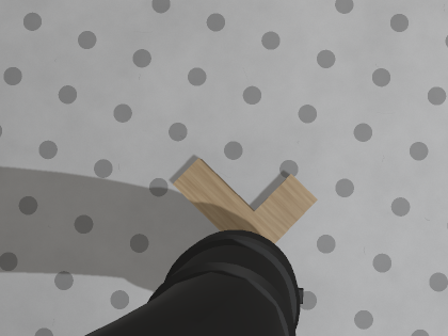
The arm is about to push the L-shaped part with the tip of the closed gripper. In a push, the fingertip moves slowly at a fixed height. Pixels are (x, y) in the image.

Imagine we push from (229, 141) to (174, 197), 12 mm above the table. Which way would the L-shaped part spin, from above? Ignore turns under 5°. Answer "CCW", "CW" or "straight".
CCW
